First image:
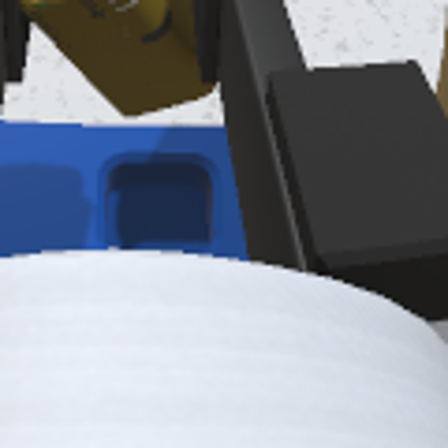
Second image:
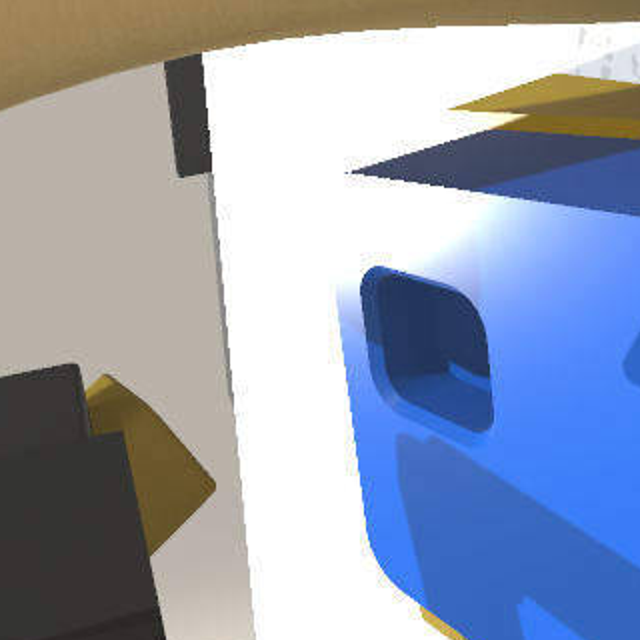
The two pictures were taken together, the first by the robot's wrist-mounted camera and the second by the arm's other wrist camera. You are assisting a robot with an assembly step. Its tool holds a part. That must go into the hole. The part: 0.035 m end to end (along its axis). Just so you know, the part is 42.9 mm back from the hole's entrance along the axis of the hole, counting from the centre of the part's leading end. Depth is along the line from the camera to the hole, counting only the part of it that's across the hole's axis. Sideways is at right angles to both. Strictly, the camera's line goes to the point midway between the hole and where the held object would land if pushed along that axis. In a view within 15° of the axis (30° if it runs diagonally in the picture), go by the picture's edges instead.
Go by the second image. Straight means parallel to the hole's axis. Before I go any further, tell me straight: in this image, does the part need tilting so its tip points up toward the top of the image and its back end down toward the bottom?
No

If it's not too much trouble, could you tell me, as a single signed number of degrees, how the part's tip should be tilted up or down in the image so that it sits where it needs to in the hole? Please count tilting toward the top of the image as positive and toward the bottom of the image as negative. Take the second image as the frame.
-23°

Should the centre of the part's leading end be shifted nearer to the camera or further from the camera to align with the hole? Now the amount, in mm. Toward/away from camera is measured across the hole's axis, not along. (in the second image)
7.5 mm nearer

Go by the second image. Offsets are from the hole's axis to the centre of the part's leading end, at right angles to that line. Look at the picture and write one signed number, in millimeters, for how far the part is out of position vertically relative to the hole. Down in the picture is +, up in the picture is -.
-4.0 mm

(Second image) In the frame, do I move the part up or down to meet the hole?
down

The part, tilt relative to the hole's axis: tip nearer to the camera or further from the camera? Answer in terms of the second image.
Nearer
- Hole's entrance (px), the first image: (159, 205)
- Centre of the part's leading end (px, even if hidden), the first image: (167, 67)
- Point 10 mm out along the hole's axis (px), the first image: (161, 185)
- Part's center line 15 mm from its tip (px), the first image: (130, 22)
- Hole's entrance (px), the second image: (422, 354)
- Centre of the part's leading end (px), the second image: (160, 427)
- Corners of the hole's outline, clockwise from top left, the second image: (364, 271), (473, 302), (487, 447), (380, 397)
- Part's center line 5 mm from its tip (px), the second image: (137, 450)
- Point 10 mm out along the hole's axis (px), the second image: (372, 374)
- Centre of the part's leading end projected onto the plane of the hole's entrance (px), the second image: (385, 341)
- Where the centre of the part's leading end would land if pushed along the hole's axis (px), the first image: (158, 170)
